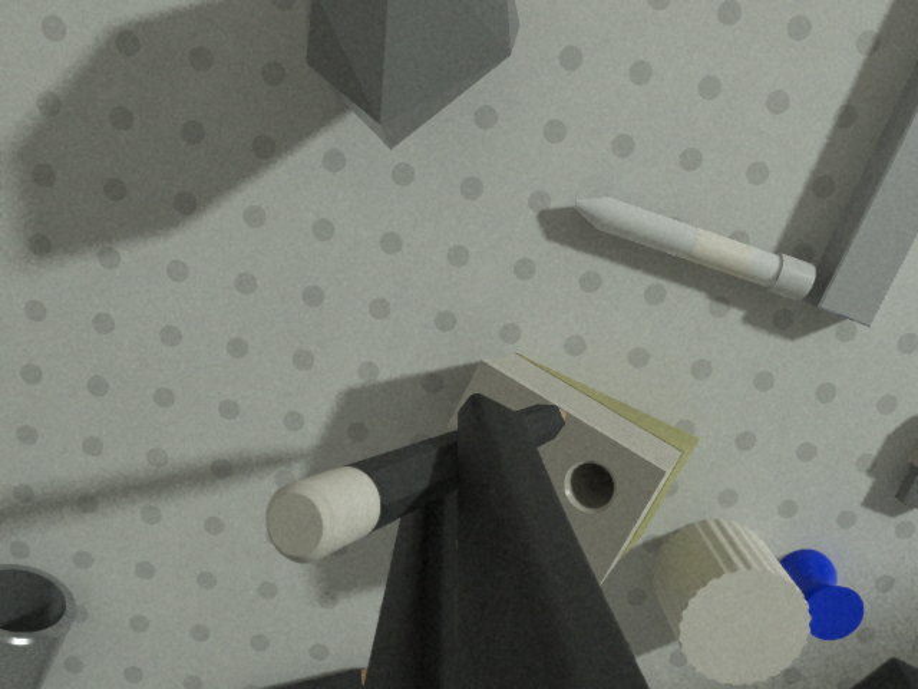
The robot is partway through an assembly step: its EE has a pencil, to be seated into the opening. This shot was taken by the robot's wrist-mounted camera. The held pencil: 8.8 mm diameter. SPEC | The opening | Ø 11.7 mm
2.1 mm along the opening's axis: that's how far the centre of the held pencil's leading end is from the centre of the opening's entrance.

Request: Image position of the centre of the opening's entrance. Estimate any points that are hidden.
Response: (590, 486)
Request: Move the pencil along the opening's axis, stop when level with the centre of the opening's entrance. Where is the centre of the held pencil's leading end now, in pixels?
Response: (567, 412)
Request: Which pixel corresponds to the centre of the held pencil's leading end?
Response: (564, 413)
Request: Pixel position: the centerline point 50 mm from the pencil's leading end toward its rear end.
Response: (504, 438)
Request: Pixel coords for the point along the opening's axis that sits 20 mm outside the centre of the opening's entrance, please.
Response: (569, 504)
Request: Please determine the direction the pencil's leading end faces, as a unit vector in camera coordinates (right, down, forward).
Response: [0.35, -0.01, 0.94]
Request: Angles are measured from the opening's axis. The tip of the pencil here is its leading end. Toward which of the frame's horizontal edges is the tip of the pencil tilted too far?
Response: Toward the bottom edge
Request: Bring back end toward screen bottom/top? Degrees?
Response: Toward screen bottom, 2°
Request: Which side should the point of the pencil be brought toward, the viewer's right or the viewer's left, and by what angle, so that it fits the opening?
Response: The viewer's right, 2°
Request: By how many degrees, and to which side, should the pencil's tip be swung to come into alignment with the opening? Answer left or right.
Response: 2 degrees, right
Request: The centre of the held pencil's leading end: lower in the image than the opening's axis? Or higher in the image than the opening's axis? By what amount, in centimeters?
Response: higher, 1.83 cm
